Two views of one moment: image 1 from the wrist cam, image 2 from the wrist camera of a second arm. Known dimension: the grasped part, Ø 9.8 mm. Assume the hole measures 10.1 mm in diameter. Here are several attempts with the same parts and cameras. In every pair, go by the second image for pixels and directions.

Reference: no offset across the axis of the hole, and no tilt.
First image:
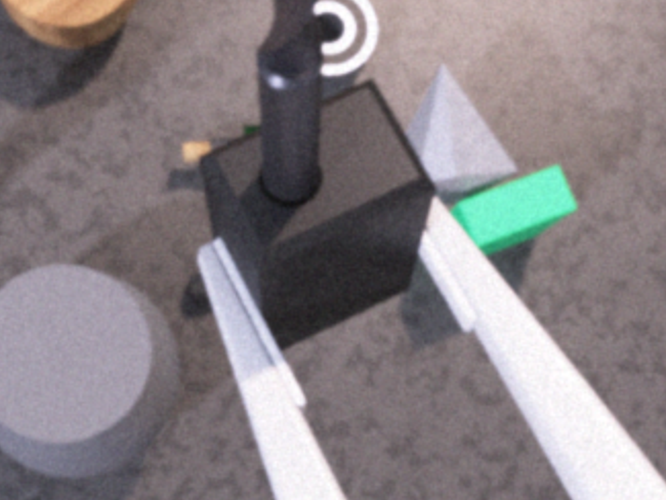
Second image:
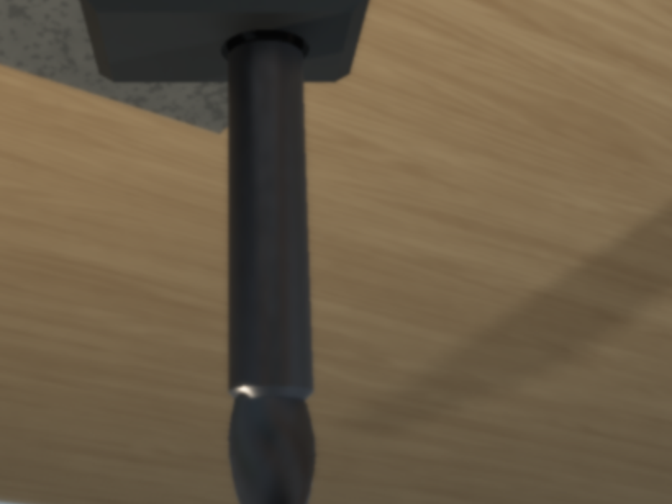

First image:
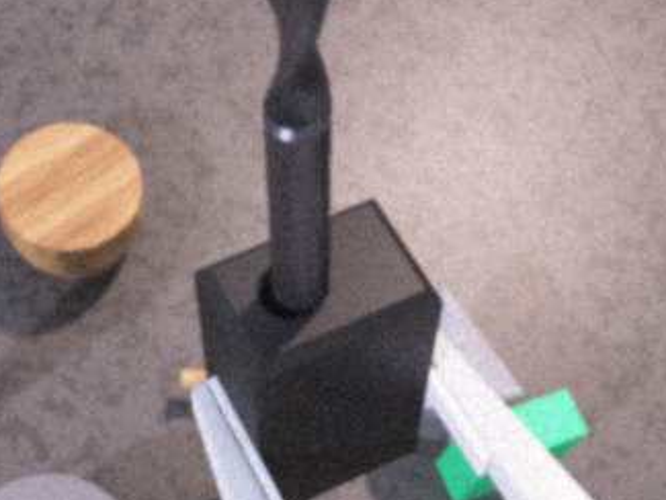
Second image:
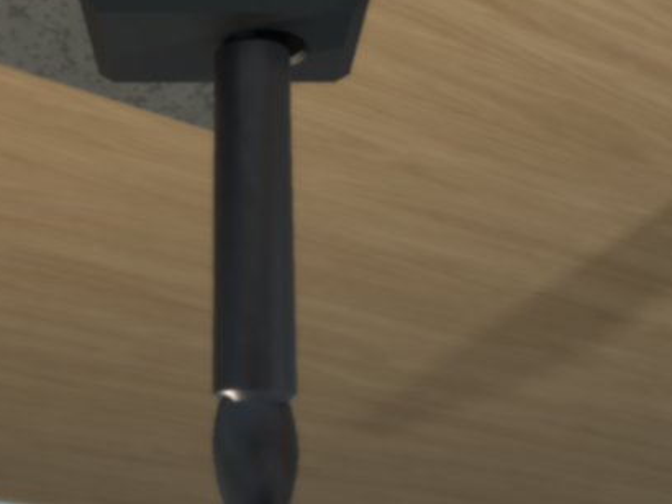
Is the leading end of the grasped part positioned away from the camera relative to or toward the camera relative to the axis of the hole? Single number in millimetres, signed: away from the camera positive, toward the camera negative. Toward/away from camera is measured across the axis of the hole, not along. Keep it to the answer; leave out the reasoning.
-1.0
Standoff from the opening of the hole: 0.3 mm

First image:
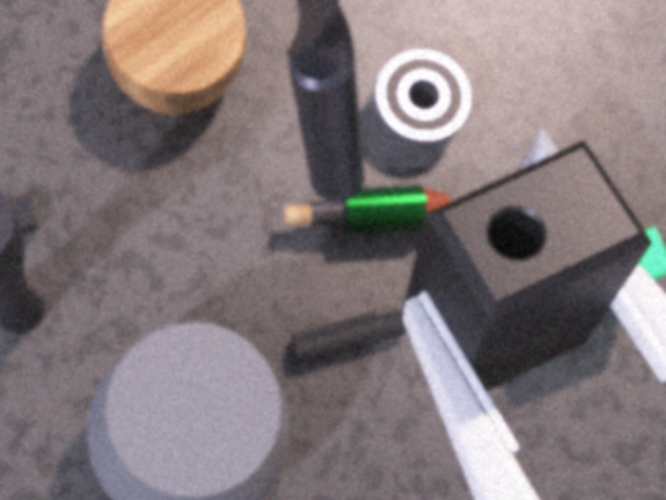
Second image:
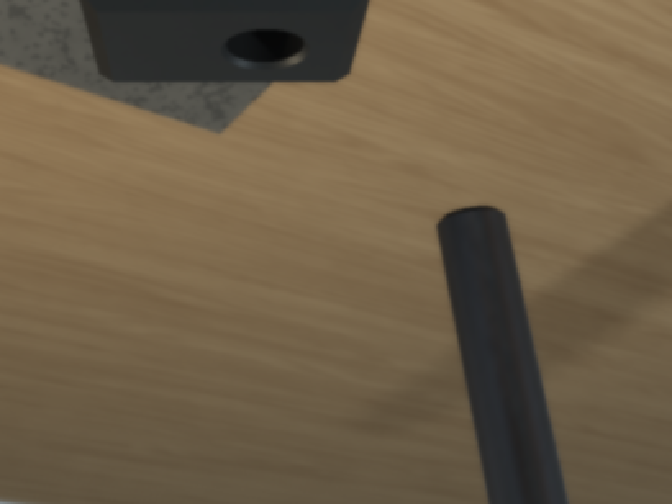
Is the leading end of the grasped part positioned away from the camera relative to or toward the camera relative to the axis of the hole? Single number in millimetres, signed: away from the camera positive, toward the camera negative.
+22.6
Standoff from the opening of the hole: 16.6 mm

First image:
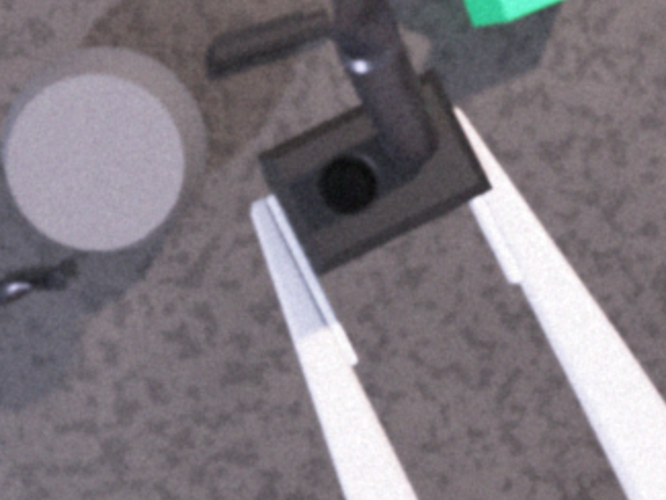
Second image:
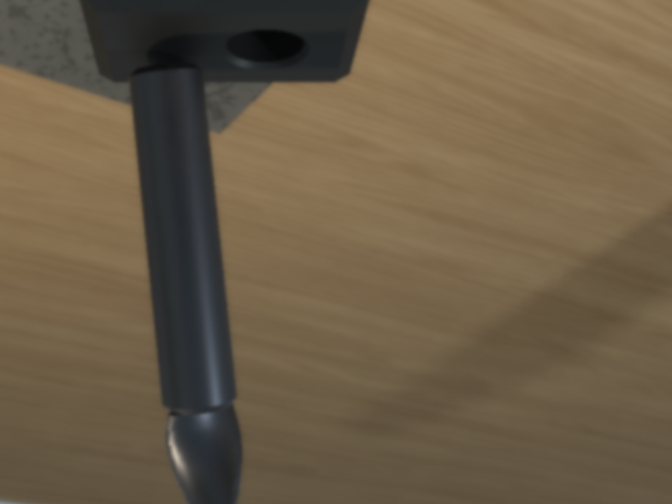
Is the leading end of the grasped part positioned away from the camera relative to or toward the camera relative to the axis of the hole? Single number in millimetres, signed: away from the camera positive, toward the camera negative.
+1.6
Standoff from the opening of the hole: 1.7 mm

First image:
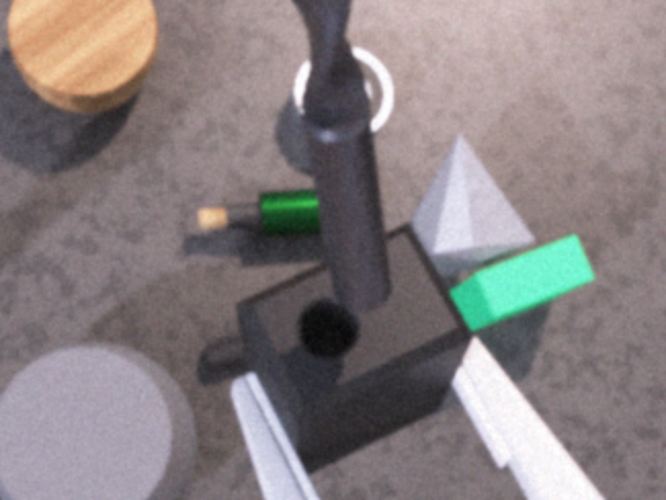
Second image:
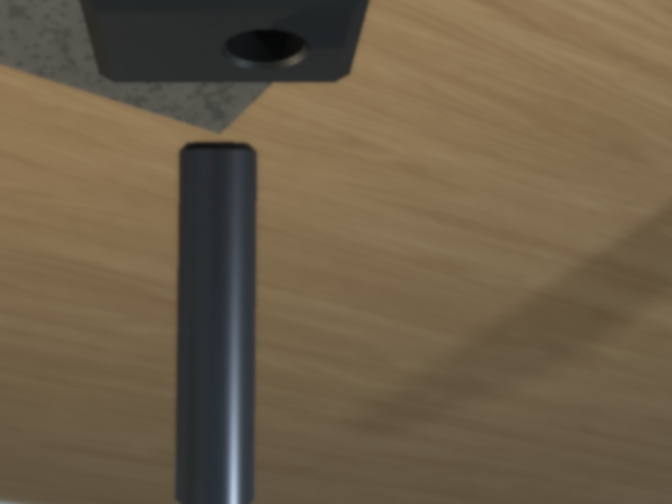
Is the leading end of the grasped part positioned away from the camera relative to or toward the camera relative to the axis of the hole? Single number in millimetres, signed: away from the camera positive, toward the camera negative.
-0.4
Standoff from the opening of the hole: 13.2 mm

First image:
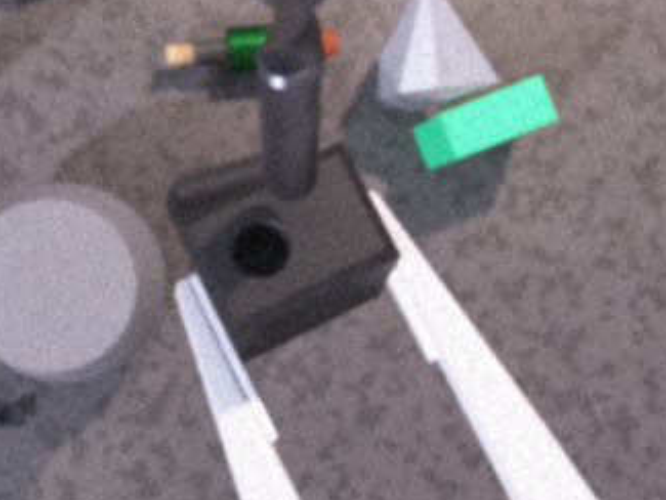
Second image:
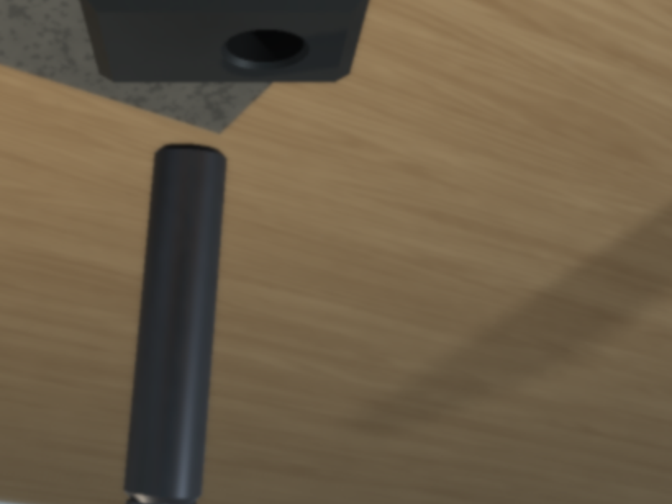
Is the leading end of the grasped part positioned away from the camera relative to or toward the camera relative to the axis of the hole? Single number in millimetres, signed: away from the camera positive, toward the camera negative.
+7.4
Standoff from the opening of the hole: 11.0 mm
